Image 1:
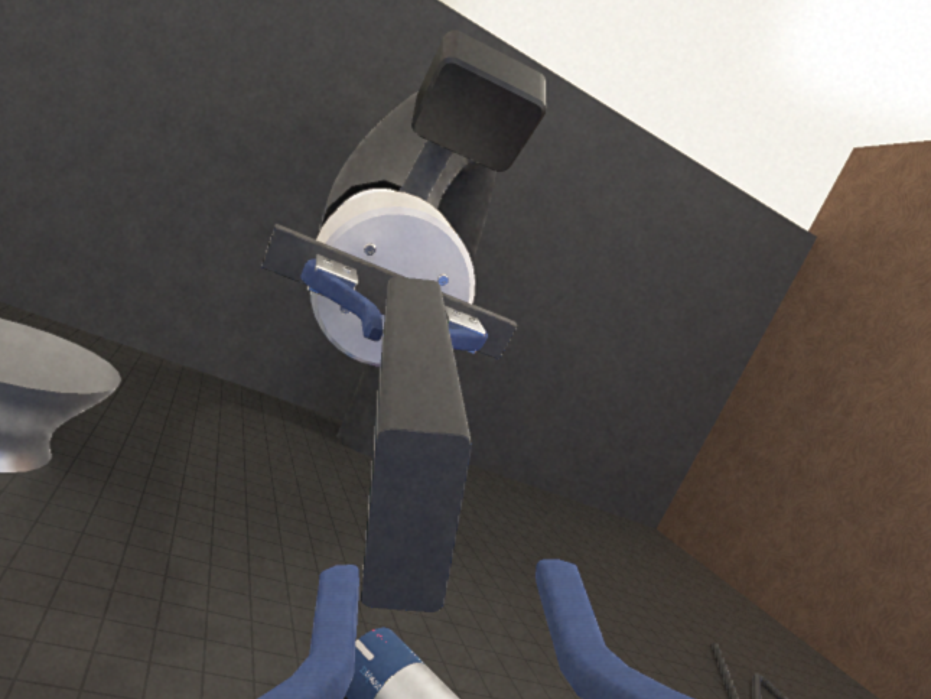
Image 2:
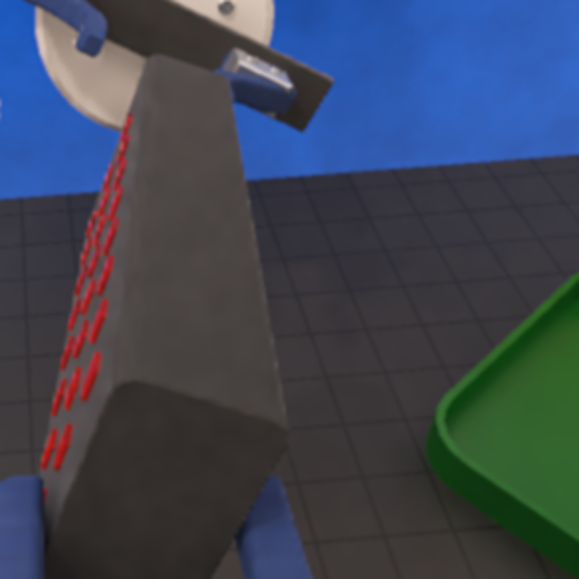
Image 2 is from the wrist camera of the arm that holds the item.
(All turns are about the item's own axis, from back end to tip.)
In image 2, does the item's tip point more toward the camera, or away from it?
Away

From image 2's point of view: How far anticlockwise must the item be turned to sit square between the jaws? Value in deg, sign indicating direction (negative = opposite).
18

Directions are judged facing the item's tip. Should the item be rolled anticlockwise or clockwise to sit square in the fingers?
Clockwise

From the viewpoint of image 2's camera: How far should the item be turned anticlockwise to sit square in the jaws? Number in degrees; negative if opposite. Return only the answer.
18
